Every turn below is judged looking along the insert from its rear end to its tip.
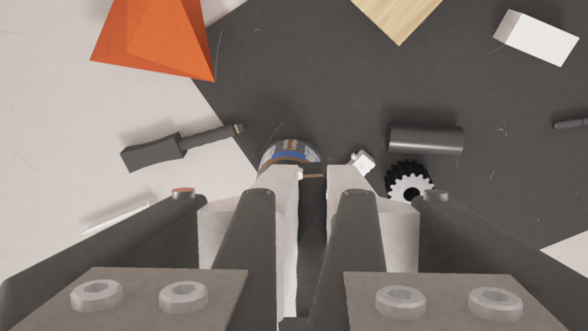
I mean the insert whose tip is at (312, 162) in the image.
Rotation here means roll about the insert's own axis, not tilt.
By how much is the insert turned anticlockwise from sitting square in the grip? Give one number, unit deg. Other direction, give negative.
12.4
